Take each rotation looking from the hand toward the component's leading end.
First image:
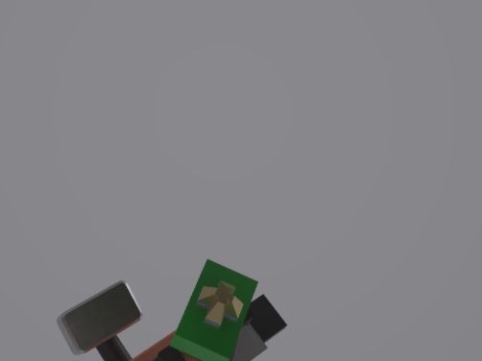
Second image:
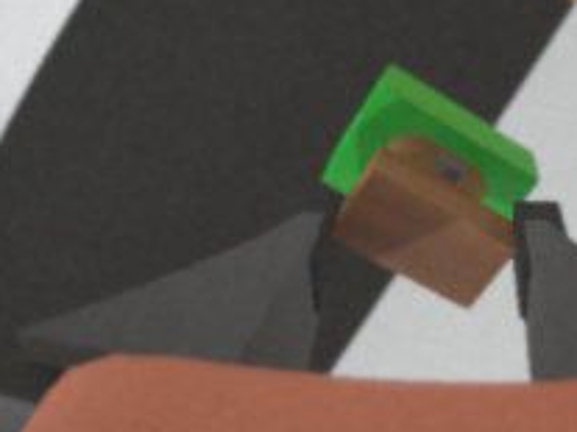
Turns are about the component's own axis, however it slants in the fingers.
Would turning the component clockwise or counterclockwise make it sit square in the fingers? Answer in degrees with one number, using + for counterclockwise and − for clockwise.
31.8
